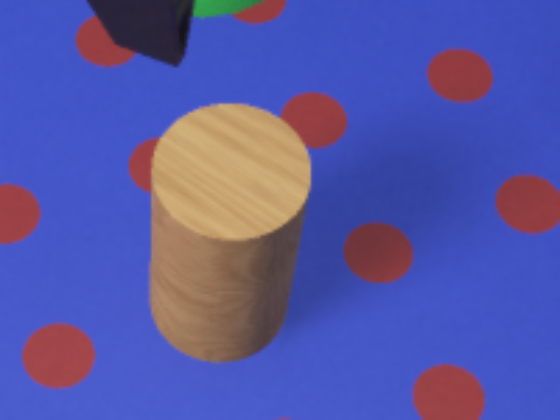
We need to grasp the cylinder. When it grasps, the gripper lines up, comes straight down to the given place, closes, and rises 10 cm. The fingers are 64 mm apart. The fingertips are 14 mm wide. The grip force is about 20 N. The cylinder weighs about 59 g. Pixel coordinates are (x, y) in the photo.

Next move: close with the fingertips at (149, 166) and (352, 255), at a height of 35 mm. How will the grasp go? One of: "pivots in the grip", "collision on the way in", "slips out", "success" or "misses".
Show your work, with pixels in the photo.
Way in: clear.
The fingers overlap it by 39 mm from their tips.
Width at the pads: 40 mm
Once gripped, the pads press on it about 5° from head-on.
Weight: about 59 g
Center of mass: (224, 239), 14 mm horizontally from the middle of where it's gripped
The pads can hold that.
Answer: success
